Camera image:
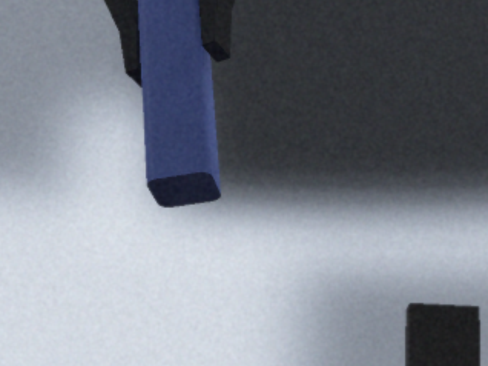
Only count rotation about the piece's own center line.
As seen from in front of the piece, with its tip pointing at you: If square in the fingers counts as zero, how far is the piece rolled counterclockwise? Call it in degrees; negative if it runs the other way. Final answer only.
-15
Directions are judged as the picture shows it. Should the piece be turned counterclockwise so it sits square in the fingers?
yes
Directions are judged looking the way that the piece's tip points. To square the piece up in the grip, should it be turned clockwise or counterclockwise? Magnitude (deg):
clockwise, 15 degrees
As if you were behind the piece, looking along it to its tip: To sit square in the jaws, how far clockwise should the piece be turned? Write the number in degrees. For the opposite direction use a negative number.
15
